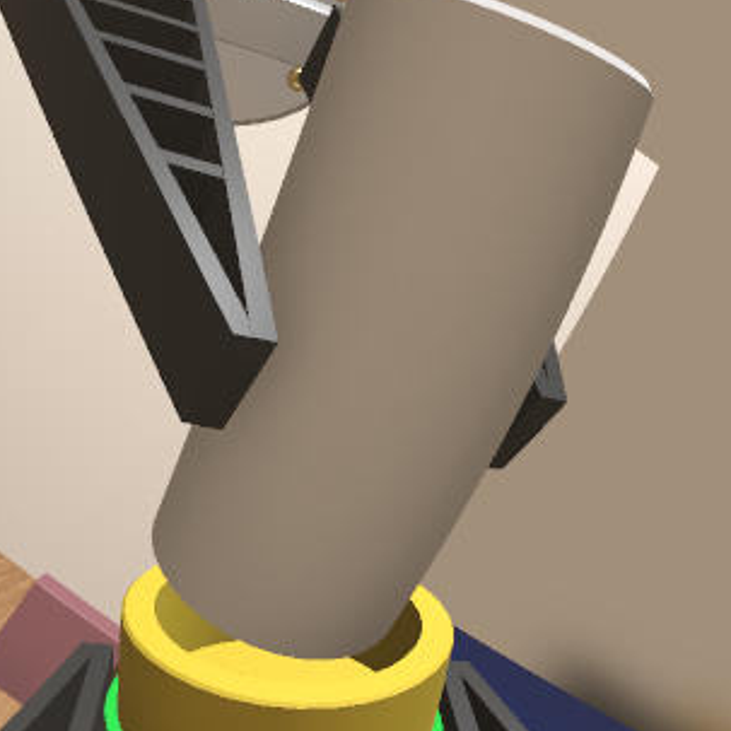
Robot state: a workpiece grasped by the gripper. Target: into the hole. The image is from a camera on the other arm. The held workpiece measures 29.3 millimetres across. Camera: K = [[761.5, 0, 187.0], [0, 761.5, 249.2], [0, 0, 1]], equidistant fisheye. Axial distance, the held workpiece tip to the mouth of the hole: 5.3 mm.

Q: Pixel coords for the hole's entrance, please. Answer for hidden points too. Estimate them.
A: (289, 609)
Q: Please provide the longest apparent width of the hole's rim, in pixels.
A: 268 px
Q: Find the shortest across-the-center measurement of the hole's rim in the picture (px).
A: 127 px
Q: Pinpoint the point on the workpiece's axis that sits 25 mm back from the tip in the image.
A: (370, 373)
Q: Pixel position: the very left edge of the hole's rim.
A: (157, 593)
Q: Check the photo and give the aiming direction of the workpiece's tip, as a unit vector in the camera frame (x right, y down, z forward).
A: [-0.31, 0.91, 0.28]
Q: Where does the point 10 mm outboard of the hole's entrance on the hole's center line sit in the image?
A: (298, 530)
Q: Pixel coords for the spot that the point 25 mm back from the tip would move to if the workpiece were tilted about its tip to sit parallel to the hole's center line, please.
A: (299, 344)
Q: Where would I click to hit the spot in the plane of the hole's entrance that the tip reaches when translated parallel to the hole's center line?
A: (273, 603)
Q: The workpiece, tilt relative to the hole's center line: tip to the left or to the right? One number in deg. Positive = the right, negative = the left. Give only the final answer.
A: -16.8
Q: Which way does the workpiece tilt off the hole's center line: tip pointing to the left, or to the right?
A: Left
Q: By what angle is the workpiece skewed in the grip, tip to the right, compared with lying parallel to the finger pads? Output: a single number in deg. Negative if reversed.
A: 0.0
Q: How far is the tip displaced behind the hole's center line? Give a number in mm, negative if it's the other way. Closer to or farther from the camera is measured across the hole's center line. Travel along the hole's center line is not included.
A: 1
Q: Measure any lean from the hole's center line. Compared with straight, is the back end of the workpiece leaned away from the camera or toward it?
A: Toward the camera
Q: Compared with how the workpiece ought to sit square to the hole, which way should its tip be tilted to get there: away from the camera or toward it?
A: Toward it
